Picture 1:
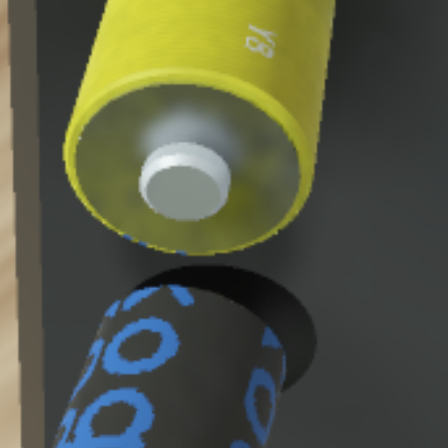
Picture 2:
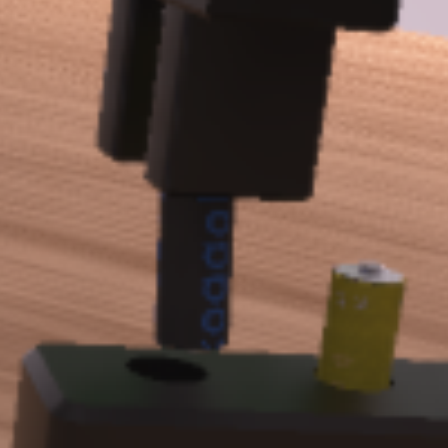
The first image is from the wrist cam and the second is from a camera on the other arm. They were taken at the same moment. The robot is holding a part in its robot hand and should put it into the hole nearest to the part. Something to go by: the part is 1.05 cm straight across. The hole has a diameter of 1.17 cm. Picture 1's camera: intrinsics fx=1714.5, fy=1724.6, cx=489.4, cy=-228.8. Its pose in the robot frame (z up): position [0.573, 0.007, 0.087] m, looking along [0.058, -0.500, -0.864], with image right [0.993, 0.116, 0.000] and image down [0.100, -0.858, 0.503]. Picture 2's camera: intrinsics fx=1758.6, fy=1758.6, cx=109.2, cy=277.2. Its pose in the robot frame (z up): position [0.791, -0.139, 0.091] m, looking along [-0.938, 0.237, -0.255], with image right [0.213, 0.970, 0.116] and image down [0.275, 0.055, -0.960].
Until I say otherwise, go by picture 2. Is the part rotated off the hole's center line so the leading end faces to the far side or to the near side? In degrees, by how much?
Near side, 6°

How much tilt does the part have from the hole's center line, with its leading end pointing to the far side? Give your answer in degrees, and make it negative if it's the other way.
-6

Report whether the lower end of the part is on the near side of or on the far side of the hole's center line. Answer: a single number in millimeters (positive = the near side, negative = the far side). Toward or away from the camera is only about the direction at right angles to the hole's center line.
-2

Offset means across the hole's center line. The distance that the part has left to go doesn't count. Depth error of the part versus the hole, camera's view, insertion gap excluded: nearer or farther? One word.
farther
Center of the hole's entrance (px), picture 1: x=215, y=337
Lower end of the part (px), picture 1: x=194, y=346
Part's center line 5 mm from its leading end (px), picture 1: x=168, y=423
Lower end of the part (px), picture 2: x=191, y=344
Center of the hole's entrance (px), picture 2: x=167, y=369
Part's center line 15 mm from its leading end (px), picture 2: x=195, y=238
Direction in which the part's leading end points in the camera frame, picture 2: [-0.03, 0.99, 0.15]
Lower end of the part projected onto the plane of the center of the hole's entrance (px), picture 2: x=188, y=368
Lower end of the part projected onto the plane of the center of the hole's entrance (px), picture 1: x=204, y=296

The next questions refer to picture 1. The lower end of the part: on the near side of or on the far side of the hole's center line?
Near side

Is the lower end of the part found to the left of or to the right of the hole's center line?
Left

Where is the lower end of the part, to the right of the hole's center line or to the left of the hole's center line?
Left
